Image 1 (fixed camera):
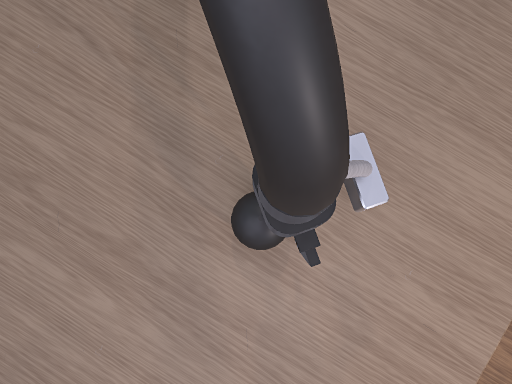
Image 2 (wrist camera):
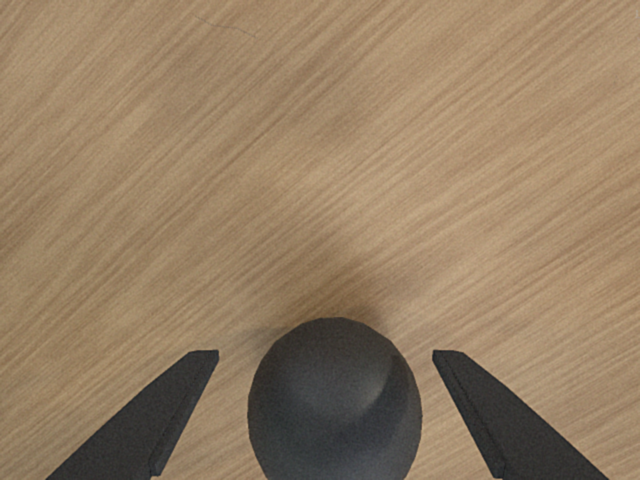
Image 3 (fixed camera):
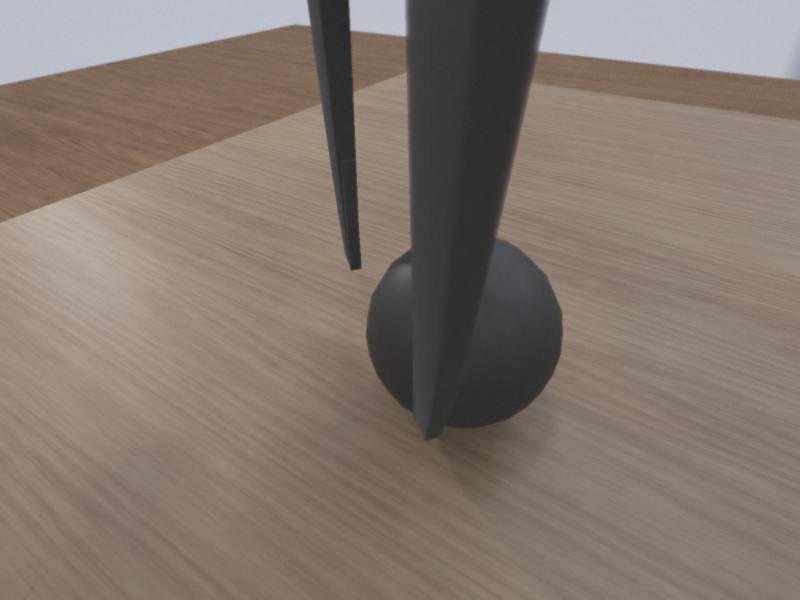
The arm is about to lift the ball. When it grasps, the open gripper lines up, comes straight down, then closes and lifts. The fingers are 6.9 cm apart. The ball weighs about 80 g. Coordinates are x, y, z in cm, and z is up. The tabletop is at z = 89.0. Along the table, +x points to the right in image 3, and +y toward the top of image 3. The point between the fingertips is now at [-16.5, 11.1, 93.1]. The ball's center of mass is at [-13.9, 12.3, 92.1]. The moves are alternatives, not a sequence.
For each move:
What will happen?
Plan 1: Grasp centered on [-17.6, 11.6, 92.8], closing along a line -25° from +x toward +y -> A finger hits the ball on the way in.
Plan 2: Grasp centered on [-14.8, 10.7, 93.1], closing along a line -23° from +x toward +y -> It slips out of the fingers as they lift.
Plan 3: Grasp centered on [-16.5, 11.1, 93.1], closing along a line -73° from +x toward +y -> It slips out as the fingers close.
